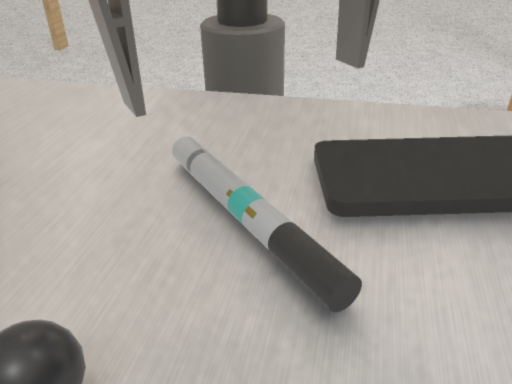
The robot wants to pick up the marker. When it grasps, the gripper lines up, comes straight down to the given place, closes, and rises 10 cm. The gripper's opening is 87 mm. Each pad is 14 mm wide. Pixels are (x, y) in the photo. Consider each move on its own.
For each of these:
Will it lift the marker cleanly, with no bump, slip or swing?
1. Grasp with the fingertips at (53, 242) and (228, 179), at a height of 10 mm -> No.
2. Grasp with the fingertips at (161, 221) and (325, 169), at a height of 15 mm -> No.
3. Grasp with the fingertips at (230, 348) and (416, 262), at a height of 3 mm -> Yes.
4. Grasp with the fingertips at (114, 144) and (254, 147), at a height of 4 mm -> No.
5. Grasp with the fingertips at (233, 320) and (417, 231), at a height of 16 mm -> No.
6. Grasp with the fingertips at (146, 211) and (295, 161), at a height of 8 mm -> Yes.
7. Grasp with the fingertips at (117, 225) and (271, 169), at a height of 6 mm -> Yes.
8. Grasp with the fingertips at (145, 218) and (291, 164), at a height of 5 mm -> Yes.
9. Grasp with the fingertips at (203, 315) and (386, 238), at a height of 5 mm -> Yes.
